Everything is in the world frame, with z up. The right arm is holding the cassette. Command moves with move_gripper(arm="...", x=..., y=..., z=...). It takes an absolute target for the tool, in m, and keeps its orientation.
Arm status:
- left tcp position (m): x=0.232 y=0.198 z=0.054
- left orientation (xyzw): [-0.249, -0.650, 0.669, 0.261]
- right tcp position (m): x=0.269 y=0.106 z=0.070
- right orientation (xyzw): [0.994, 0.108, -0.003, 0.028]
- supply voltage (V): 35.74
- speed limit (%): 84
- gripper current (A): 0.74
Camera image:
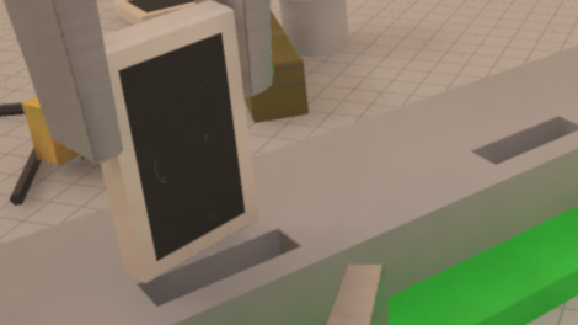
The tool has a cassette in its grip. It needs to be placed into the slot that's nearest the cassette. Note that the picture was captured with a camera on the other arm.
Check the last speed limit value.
84%
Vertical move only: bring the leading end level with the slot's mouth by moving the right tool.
move_gripper(arm="right", x=0.269, y=0.106, z=0.066)
